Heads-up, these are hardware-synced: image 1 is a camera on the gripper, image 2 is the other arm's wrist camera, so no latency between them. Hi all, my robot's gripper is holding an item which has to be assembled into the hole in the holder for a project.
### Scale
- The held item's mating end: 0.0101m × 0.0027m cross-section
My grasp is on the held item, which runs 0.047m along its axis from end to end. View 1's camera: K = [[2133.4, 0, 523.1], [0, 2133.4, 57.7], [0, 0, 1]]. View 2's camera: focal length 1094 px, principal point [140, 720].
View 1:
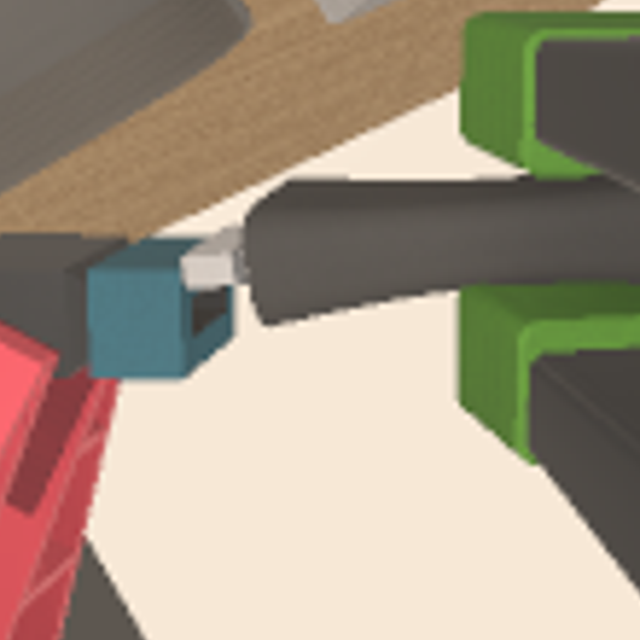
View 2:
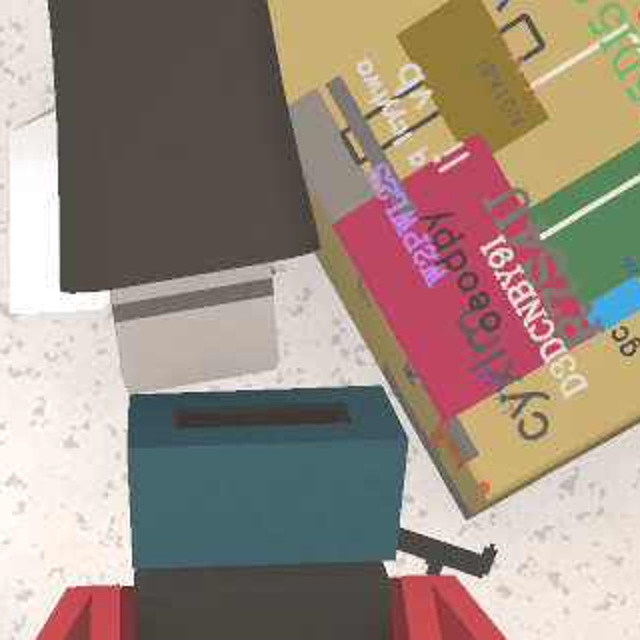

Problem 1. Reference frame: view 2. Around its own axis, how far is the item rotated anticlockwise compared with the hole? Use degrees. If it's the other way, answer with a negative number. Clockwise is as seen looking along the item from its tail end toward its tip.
5
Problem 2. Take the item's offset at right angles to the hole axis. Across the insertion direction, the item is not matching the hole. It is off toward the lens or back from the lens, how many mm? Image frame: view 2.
Back from the lens, 4.7 mm.
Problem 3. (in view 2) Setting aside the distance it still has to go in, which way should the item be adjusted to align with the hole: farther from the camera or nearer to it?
Nearer
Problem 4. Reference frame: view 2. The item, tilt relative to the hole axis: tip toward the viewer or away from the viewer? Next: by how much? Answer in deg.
6 degrees toward
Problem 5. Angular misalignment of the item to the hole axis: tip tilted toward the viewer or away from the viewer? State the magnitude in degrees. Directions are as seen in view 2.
6 degrees toward
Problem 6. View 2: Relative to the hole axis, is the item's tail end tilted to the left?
Yes
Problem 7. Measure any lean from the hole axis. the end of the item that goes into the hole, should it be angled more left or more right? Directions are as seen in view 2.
left
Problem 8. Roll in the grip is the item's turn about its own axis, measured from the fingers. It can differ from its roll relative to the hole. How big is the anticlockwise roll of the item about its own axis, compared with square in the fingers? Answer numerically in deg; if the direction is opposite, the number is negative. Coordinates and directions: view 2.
6
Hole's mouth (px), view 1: [209, 304]
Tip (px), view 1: [204, 256]
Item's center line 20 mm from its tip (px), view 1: [427, 237]
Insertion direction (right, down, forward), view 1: [-0.99, 0.00, 0.14]
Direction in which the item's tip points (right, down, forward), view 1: [-0.96, 0.10, 0.26]
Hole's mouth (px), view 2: [260, 415]
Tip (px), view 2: [200, 378]
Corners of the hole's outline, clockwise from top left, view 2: [178, 409], [340, 404], [346, 420], [179, 426]
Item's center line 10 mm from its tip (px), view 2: [180, 213]
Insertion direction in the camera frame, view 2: [0.04, 0.81, 0.59]
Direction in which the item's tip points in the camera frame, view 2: [0.15, 0.86, 0.49]
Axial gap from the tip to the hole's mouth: 0.08 cm
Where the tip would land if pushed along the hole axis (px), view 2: [200, 390]
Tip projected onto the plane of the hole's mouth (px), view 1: [195, 256]
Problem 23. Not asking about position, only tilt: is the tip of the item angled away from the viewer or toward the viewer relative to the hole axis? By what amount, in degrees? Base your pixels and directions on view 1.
8 degrees away
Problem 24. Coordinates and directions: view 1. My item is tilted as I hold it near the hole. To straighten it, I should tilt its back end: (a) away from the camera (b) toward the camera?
a
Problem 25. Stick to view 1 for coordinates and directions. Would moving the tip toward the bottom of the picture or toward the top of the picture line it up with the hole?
Down
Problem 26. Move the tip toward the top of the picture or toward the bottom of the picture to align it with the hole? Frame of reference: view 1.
Down
